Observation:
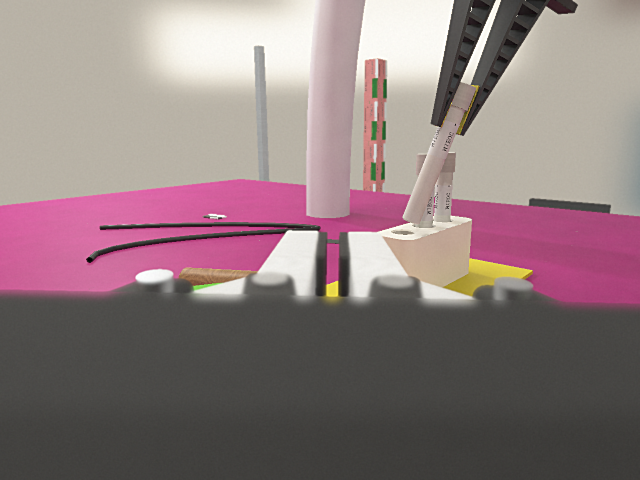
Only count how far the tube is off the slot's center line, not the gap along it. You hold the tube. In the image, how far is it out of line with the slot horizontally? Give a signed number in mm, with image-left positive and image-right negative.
-4.6 mm
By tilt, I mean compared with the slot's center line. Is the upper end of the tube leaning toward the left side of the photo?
No
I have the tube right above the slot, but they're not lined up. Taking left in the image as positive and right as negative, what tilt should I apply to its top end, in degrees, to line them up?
19°
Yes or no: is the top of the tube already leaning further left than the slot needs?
no
